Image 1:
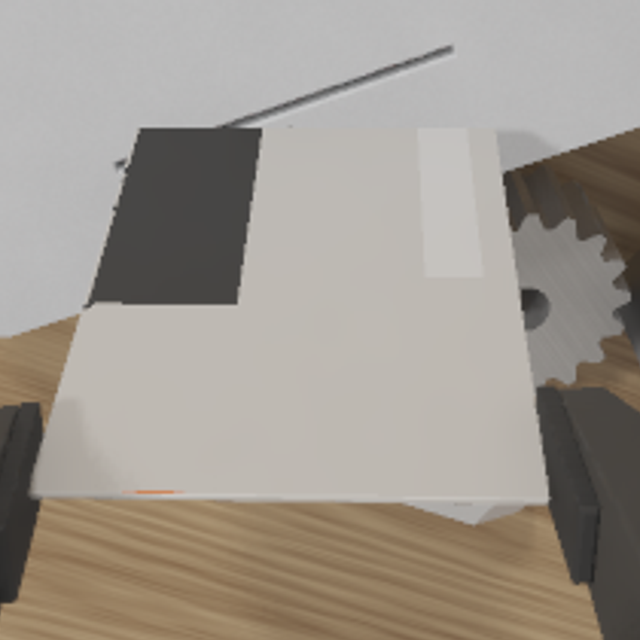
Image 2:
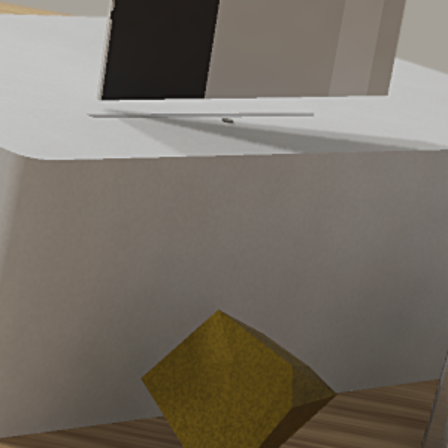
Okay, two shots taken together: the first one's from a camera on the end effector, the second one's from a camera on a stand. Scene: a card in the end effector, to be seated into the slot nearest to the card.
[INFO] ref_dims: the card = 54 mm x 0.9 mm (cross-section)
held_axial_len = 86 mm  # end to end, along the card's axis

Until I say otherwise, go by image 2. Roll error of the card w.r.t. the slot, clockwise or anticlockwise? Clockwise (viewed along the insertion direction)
clockwise
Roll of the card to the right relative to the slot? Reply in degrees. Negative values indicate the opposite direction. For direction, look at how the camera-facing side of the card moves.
-18
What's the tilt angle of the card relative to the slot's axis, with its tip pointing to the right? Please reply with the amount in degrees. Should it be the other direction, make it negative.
4
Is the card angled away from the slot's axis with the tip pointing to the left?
no
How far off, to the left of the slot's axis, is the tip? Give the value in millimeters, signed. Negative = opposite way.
-5.0
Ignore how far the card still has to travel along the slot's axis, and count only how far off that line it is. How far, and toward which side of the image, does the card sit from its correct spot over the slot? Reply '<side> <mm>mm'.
right 5.0mm
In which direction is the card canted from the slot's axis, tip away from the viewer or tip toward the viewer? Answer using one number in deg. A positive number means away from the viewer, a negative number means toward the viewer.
5
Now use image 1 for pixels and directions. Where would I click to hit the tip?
(314, 129)
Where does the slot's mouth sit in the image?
(282, 110)
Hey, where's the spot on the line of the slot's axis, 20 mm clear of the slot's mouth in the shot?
(288, 167)
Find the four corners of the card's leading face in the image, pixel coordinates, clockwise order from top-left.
(146, 127), (485, 127), (485, 132), (146, 132)
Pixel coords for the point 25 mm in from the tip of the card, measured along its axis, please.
(308, 210)
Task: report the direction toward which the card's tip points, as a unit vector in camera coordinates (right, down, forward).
[0.04, -0.61, 0.79]
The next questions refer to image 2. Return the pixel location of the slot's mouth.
(210, 115)
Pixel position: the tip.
(245, 97)
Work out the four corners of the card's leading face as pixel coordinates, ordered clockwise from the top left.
(104, 99), (377, 94), (380, 96), (106, 101)
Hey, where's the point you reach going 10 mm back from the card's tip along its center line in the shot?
(255, 39)
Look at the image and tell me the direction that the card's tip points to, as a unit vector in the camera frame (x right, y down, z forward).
[-0.07, 0.92, 0.39]
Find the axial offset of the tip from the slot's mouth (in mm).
3.8
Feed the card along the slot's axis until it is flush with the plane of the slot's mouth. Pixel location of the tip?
(240, 120)
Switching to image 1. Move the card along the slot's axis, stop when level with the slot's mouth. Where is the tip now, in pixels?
(313, 119)
